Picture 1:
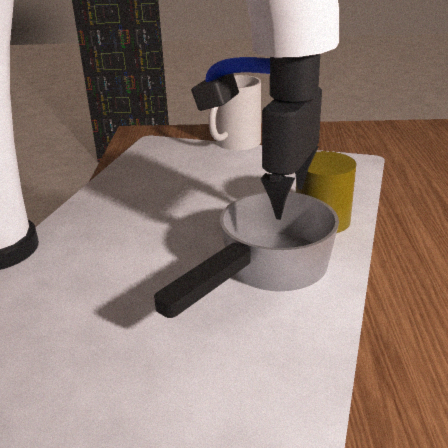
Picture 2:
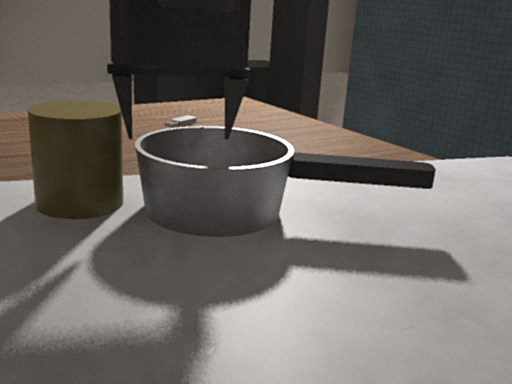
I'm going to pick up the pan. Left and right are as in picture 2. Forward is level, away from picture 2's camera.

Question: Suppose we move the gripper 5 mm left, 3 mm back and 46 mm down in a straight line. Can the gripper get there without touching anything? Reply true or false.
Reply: false
